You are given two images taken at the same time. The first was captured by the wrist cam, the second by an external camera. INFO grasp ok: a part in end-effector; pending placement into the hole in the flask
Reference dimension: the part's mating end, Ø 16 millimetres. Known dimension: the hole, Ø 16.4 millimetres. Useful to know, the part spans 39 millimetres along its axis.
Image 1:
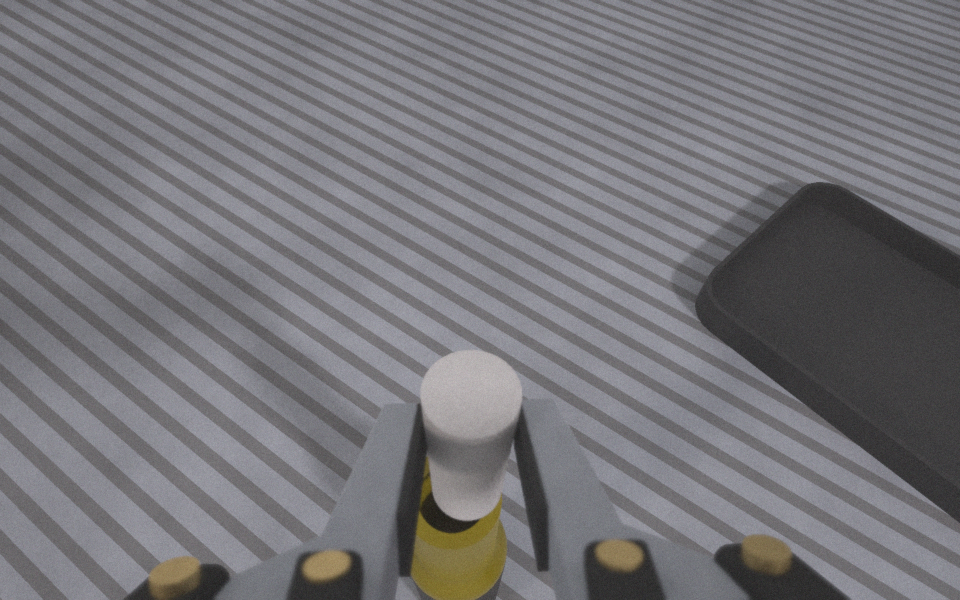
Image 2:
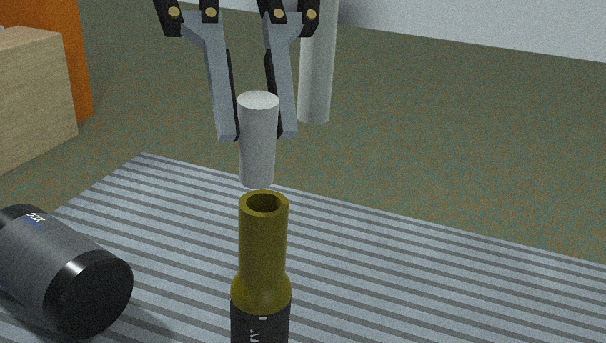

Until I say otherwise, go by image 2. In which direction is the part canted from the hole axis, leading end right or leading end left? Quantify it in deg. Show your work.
Leading end at [256, 179]
30 mm back along its center line: [257, 120]
If it were straight, that would be at [257, 116]
The difference has a component of 0.1 px right
At about 2.42 px/mm, that's 0.1 / 2.42 = 0.0 mm
Its top leans asin(0.0 / 30) = 0° that way
Final answer: 0 deg
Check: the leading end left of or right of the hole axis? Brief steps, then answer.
Leading end at [256, 179], hole at [263, 202]
Gap along the axis ≈ 12.2 mm
Pushed straight in, it lands at [255, 202]
Its miss has a component of 7.8 px left
Scale that way ≈ 2.19 px/mm
Offset = 7.8 / 2.19 = 3.6 mm
Final answer: Left
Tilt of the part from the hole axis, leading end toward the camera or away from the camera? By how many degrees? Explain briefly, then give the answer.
Leading end at [256, 179]
30 mm back along its center line: [257, 120]
If it were straight, that would be at [257, 116]
The difference has a component of 2.8 px toward the camera
At about 0.96 px/mm, that's 2.8 / 0.96 = 2.9 mm
Its top leans asin(2.9 / 30) = 6° that way, so its leading end points away from the camera
Final answer: Away, 6 deg
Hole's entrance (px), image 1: [452, 496]
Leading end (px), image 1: [467, 485]
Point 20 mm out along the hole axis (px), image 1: [450, 469]
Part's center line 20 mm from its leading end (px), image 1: [469, 444]
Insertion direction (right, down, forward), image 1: [-0.02, 0.56, 0.83]
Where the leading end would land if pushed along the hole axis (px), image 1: [467, 501]
